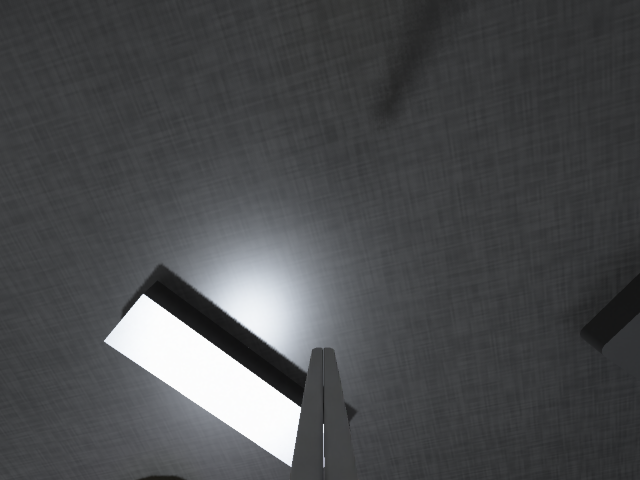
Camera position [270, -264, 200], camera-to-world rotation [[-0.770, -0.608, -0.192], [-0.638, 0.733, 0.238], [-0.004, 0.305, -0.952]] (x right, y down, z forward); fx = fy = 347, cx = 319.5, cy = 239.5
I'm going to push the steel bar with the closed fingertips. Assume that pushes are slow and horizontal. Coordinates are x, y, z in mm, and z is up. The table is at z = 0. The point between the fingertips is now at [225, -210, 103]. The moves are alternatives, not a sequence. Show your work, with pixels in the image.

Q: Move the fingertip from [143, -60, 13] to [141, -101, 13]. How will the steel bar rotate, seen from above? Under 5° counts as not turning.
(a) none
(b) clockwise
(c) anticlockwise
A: Center of mass: [237, 385]
Path: [277, 474] to [314, 442]
Looking along the push, its line passes 68 mm right of the center of mass.
Pushing on the right turns it counterclockwise.
Answer: c

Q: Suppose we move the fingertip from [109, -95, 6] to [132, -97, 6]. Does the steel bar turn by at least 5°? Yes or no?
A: Center of mass: [237, 385]
Path: [343, 460] to [320, 443]
The line of the push goes through the center of mass.
That leaves almost no lever to turn it.
Answer: No

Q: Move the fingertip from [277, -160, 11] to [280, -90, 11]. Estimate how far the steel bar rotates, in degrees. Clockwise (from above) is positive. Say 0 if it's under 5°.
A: Center of mass: [237, 385]
Path: [199, 264] to [133, 340]
Looking along the push, its line passes 70 mm right of the center of mass.
Pushing on the right turns it counterclockwise.
Answer: -21
